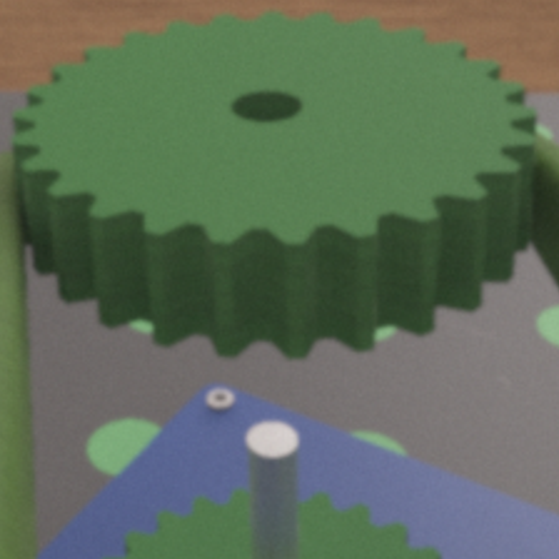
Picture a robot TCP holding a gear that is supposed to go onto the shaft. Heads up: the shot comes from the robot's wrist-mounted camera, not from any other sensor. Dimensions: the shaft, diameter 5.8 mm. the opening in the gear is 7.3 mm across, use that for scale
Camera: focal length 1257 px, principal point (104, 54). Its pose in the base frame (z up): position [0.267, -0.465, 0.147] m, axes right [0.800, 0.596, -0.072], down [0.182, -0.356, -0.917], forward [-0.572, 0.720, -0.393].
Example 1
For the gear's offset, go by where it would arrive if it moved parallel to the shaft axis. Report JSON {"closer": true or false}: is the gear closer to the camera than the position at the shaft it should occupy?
{"closer": true}

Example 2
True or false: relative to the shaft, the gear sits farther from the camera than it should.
False

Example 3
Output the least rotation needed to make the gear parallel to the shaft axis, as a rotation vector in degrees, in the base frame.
[0, 0, 0]

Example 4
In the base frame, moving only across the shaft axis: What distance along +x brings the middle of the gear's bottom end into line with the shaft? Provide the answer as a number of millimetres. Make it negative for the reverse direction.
-0.6

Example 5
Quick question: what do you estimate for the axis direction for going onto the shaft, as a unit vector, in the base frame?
[0.00, 0.00, -1.00]

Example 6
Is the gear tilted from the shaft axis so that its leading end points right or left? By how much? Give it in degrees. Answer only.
0°

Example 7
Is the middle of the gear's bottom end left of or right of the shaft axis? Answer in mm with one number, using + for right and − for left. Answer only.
0.3

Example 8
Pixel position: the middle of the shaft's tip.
(272, 439)

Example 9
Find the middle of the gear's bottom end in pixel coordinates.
(269, 206)

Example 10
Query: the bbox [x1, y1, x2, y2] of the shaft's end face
[247, 422, 297, 456]

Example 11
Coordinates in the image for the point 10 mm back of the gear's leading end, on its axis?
(267, 121)

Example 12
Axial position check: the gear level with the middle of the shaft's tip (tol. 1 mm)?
No

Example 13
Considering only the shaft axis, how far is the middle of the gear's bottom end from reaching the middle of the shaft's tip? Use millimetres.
31.6 mm

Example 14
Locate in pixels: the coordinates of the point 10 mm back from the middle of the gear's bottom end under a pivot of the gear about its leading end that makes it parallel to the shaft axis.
(267, 121)

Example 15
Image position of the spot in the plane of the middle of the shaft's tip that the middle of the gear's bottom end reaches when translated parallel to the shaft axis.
(275, 443)
